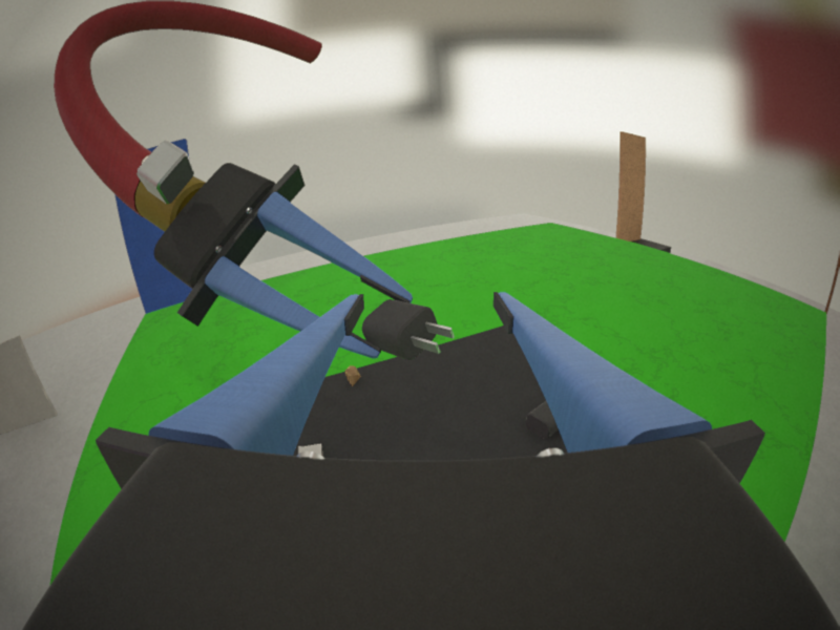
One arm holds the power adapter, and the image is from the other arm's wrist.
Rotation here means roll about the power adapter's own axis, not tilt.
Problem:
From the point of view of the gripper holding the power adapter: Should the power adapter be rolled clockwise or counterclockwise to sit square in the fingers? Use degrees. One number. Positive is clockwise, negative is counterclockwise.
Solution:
19
